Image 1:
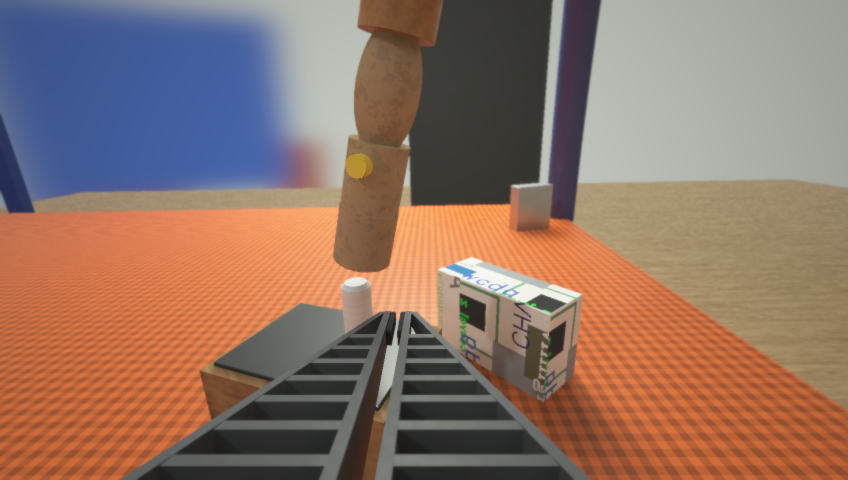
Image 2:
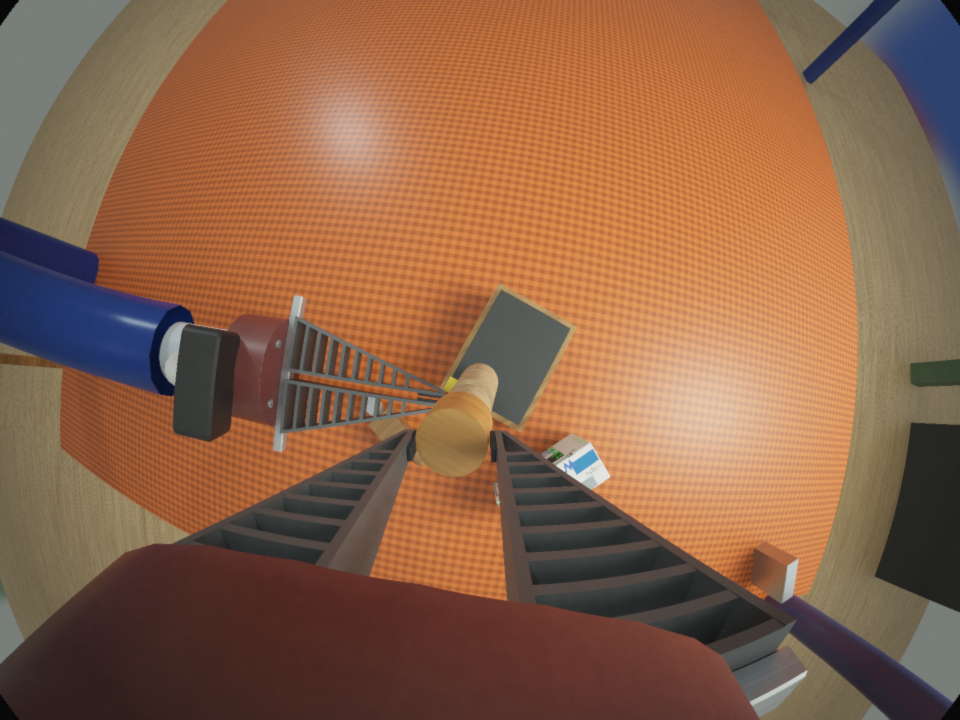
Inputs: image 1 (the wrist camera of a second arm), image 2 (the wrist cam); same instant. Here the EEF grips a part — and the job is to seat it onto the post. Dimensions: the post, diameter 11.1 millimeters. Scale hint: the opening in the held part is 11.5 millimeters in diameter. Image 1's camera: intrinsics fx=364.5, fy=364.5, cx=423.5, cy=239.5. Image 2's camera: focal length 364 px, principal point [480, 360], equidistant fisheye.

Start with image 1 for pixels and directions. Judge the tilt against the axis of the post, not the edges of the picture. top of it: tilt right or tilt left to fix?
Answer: left

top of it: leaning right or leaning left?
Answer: right
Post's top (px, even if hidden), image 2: [479, 376]
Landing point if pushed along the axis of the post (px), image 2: [479, 381]
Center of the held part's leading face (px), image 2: [479, 381]
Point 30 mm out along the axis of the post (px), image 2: [480, 375]
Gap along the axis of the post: 8.7 mm
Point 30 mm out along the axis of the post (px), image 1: [348, 201]

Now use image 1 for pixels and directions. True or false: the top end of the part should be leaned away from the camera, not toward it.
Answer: True

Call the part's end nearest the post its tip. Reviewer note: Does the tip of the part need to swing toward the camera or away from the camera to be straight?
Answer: The tip needs to swing 7° toward the camera.
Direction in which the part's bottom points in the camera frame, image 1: [-0.20, 0.91, 0.36]
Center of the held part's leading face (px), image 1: [361, 259]
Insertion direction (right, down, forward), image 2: [-0.02, 0.07, 1.00]
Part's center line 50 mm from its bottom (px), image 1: [383, 116]
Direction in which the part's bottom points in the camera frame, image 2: [0.09, -0.14, 0.99]

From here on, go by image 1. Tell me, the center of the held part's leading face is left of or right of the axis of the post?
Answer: Right
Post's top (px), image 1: [355, 281]
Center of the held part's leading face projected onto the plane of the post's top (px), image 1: [363, 281]
